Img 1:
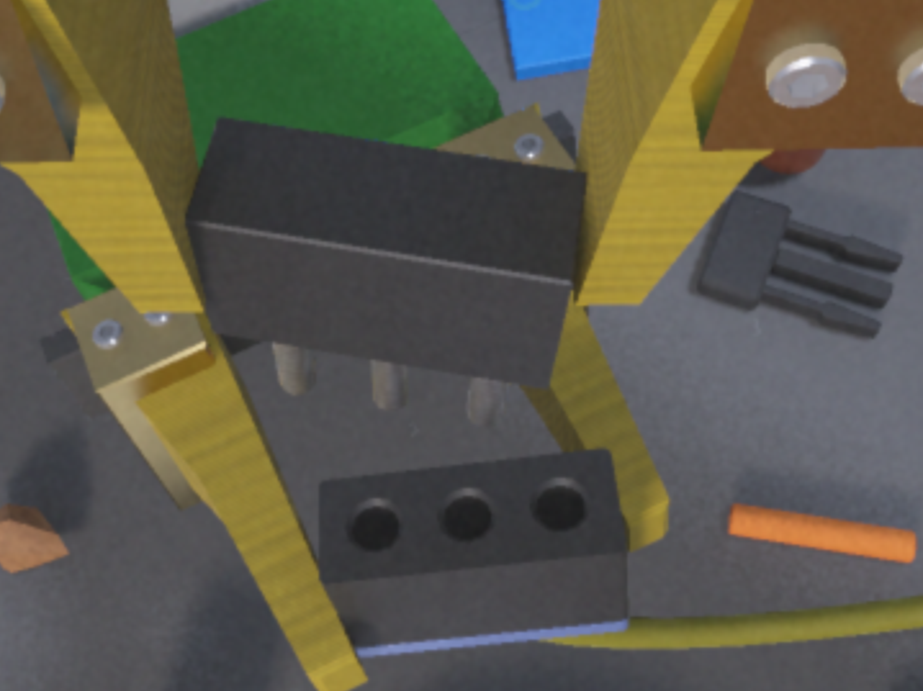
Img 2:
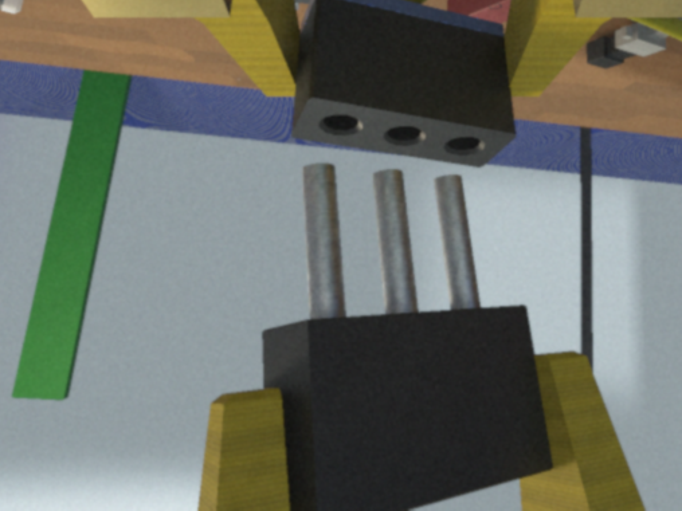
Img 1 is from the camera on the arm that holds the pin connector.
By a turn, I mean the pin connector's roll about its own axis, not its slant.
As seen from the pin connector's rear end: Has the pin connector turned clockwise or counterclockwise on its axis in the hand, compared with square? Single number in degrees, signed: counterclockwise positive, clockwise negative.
-12

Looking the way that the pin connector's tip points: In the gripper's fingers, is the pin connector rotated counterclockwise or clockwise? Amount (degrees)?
clockwise, 12°

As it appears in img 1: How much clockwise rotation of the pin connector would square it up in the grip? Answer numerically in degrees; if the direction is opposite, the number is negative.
-12

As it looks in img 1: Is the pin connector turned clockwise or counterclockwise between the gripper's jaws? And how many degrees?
clockwise, 12°
